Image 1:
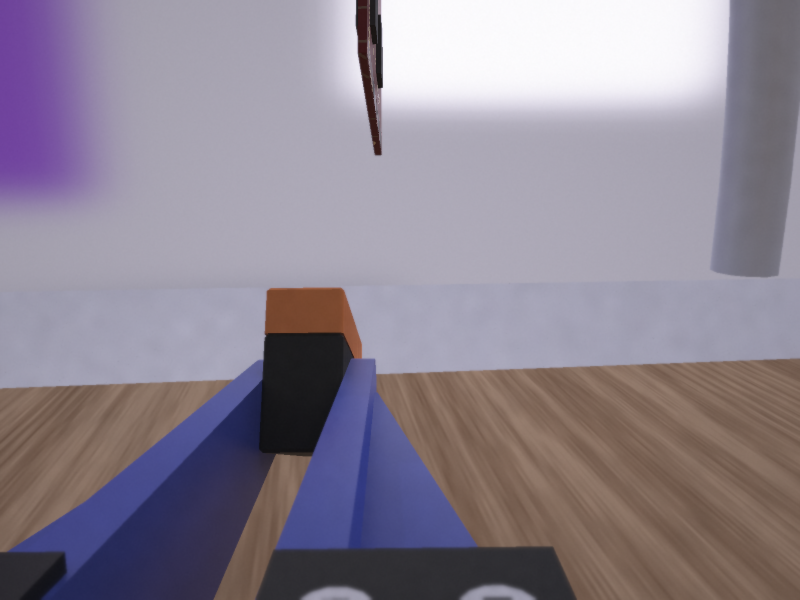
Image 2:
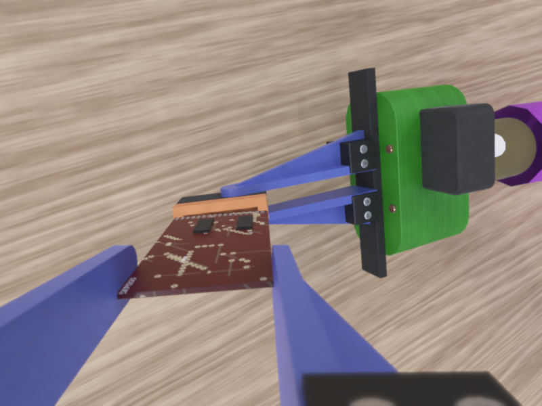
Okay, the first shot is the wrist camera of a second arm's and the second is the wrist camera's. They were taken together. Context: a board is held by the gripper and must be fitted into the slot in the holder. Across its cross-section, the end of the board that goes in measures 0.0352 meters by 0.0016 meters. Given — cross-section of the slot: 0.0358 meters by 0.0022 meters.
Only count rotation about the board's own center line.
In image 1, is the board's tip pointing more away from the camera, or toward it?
toward

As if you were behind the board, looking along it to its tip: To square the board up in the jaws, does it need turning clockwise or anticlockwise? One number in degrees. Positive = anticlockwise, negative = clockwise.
-5
